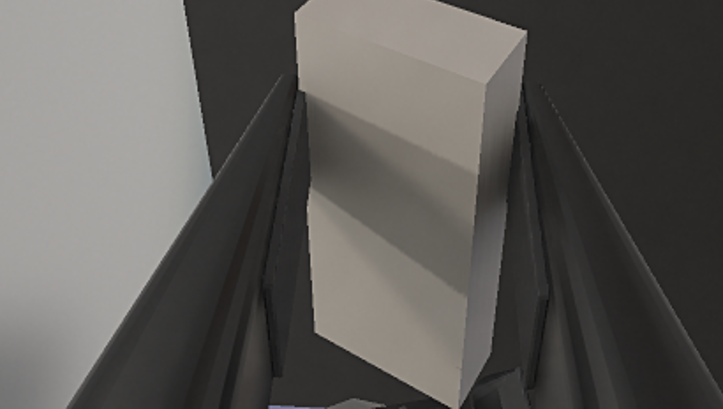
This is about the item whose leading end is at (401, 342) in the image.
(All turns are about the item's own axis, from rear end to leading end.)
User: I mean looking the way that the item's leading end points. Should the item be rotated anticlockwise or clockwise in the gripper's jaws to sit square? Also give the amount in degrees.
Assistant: 29° anticlockwise
